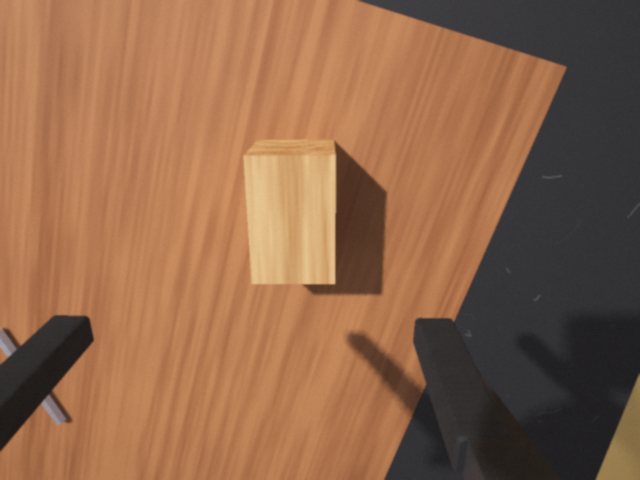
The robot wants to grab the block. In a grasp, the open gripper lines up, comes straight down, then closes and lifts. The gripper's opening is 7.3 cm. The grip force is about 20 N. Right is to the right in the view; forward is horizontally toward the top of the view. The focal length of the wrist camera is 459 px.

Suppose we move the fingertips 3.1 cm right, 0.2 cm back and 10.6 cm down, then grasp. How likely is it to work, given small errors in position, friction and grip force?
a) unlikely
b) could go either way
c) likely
a
